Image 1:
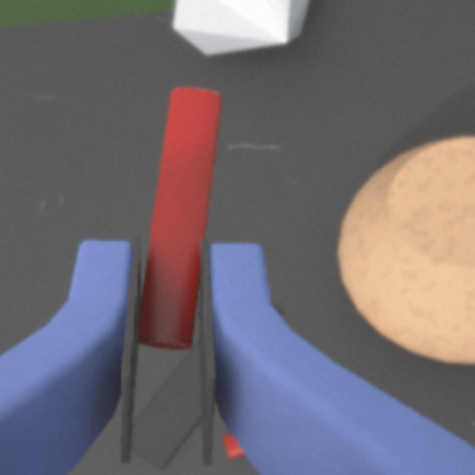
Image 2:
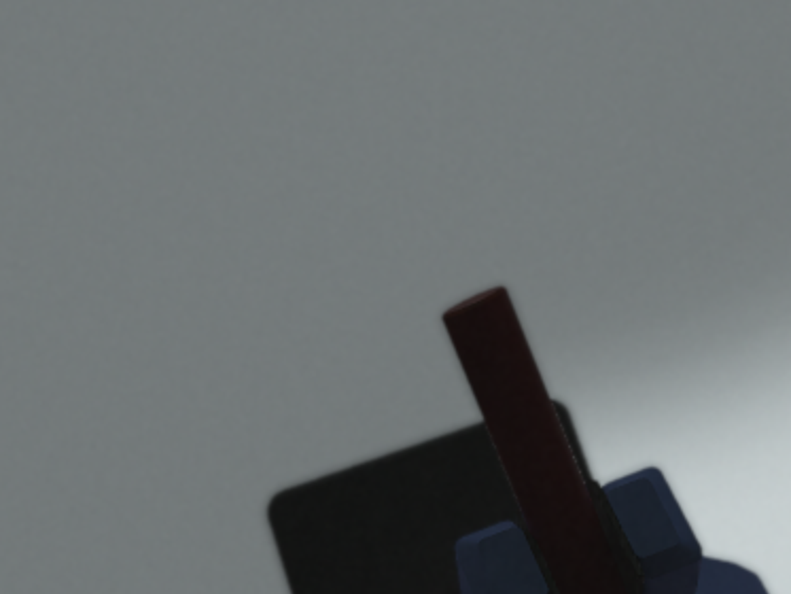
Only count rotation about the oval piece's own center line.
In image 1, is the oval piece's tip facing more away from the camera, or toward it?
away
